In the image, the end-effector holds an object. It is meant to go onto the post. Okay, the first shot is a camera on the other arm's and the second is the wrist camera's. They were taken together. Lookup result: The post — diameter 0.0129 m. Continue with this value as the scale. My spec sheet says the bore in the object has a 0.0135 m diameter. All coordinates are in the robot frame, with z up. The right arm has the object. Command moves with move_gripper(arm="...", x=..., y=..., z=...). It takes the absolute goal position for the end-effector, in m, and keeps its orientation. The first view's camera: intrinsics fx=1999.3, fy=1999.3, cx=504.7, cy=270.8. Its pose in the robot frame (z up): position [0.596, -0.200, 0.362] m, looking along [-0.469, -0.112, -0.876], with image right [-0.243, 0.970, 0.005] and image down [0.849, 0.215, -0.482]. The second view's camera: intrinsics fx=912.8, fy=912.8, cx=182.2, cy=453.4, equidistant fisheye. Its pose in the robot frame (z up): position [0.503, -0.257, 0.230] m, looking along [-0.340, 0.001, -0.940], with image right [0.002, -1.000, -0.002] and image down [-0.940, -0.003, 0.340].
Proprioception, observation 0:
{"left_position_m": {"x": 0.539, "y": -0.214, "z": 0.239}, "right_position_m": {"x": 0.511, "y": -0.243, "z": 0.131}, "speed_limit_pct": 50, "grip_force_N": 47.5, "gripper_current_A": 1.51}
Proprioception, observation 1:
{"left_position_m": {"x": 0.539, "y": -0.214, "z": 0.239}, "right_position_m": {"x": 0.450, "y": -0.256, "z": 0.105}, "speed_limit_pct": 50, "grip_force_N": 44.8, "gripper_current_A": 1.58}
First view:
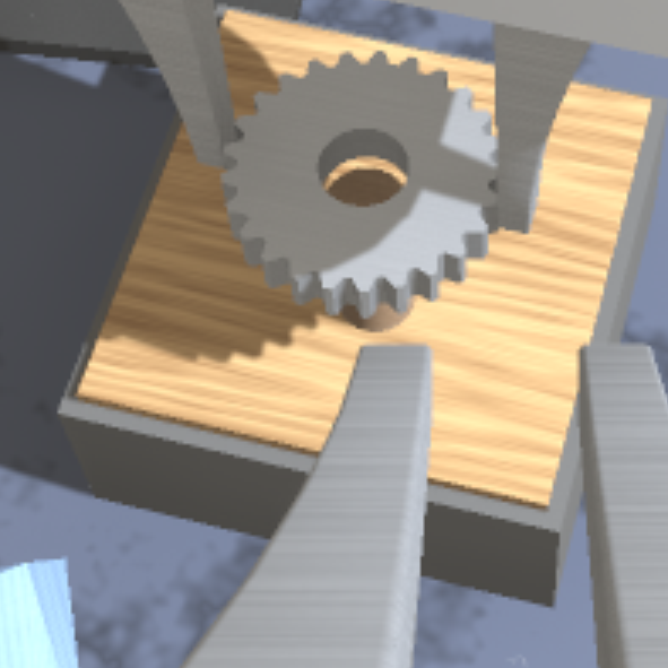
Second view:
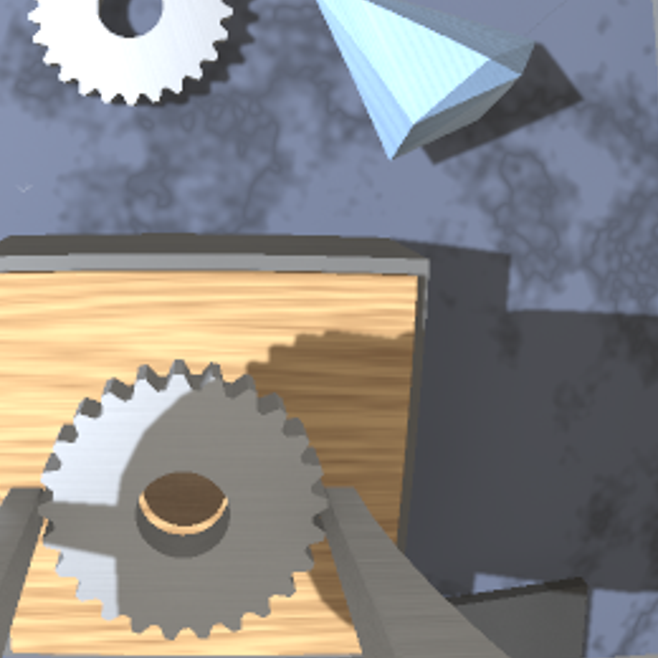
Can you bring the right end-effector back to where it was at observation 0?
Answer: move_gripper(arm="right", x=0.511, y=-0.243, z=0.131)
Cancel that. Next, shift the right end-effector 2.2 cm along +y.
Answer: move_gripper(arm="right", x=0.450, y=-0.234, z=0.105)
